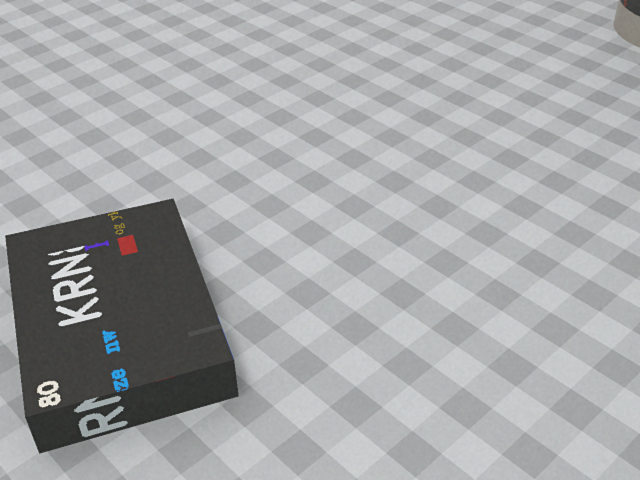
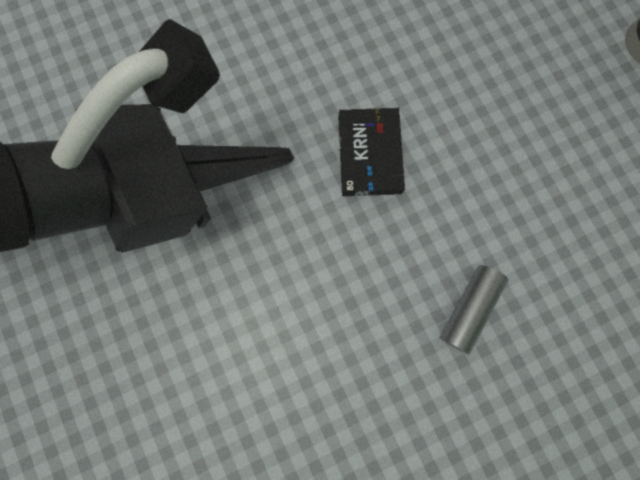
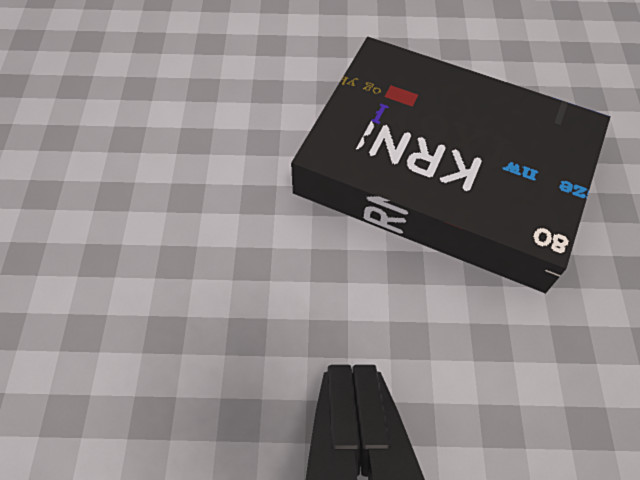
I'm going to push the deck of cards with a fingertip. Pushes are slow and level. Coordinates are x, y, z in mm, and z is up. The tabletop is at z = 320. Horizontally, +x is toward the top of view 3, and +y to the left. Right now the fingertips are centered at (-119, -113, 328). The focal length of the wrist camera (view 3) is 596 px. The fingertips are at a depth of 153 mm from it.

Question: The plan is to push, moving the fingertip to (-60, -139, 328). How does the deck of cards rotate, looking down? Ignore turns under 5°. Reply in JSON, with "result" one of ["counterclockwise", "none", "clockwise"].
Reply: {"result": "none"}

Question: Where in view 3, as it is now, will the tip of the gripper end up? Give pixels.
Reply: (431, 187)

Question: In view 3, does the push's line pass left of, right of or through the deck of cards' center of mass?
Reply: Through it
